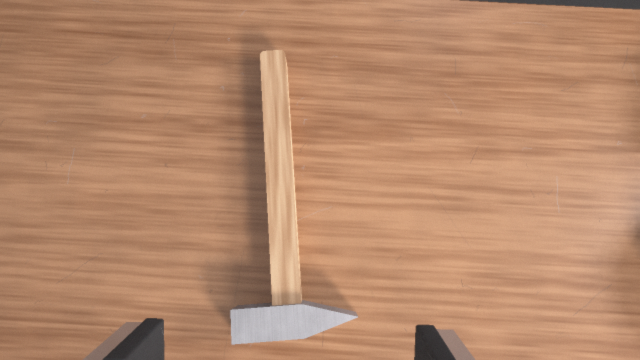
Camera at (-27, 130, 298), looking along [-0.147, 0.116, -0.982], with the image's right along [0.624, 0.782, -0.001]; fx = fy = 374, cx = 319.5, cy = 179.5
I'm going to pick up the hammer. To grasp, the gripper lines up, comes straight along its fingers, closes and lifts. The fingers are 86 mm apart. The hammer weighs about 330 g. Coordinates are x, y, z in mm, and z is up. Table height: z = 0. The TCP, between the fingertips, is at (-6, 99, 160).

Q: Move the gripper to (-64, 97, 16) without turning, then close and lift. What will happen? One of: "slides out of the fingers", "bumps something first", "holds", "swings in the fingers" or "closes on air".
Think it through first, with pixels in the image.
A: Open fingertips: (197, 238) and (312, 241)
Their height above the table: 16 mm
Way in: clear.
The fingers overlap it by 4 mm from their tips.
They meet a corner or a slope.
That's too steep for friction to hold.
Answer: slides out of the fingers
